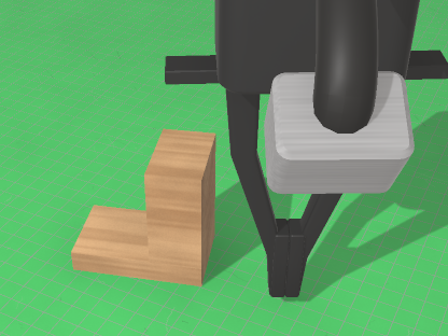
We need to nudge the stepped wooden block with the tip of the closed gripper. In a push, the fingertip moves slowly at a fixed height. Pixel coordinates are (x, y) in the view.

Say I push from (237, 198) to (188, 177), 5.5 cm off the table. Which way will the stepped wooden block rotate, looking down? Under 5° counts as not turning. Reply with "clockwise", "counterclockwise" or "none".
none
